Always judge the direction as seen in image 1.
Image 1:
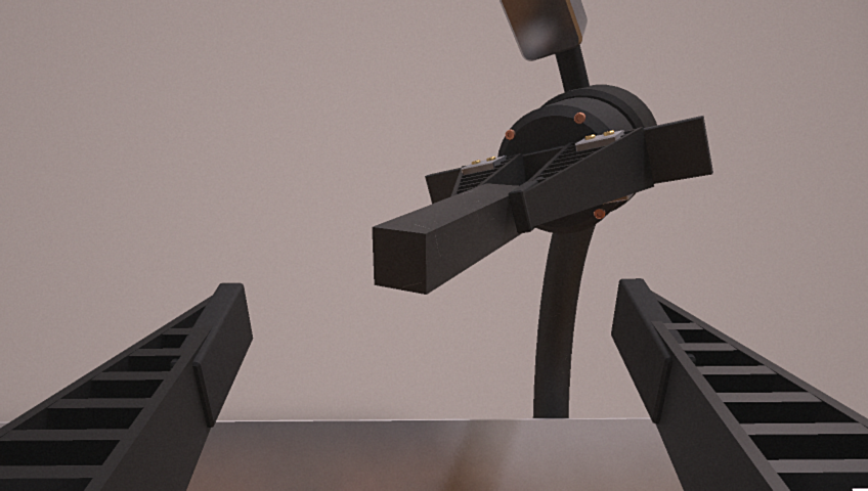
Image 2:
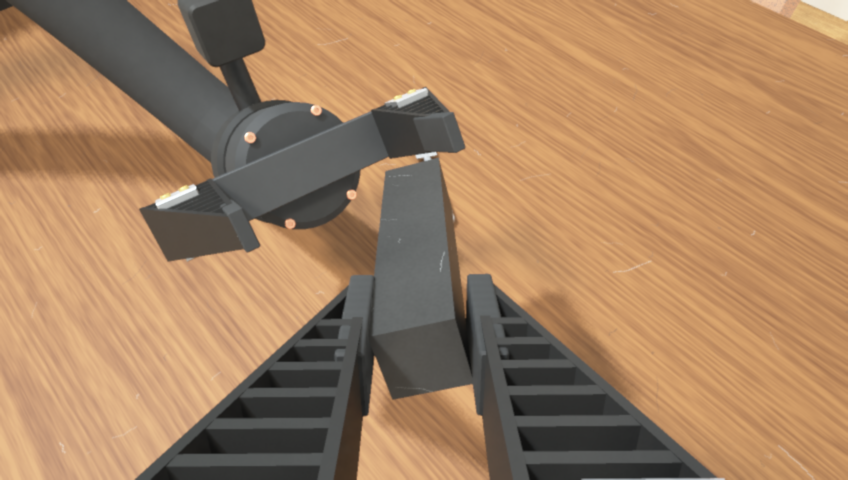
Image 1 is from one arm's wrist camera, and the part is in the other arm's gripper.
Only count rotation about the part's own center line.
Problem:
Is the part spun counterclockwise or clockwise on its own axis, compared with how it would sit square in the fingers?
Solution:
Clockwise
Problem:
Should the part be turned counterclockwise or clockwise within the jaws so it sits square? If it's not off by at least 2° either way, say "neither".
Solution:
Counterclockwise
